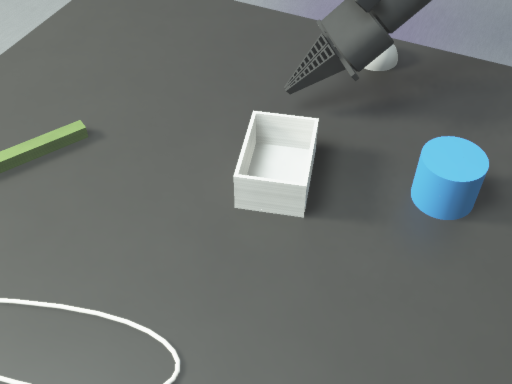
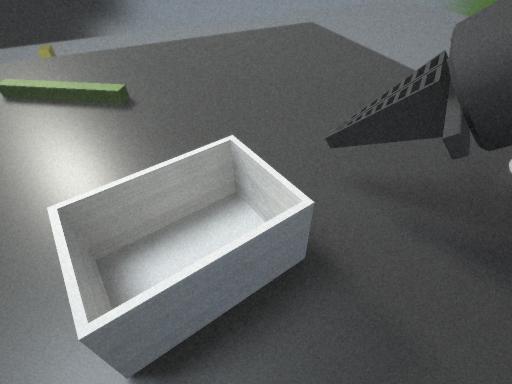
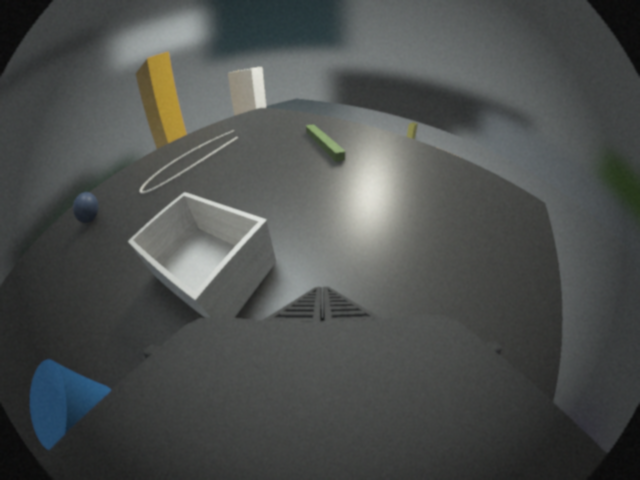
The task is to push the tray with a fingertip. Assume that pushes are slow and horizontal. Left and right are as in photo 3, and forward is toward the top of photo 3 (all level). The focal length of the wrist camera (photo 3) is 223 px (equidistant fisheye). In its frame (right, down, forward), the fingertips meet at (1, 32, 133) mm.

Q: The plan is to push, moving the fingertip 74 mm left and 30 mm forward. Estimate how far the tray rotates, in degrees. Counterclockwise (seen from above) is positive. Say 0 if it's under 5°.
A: 0
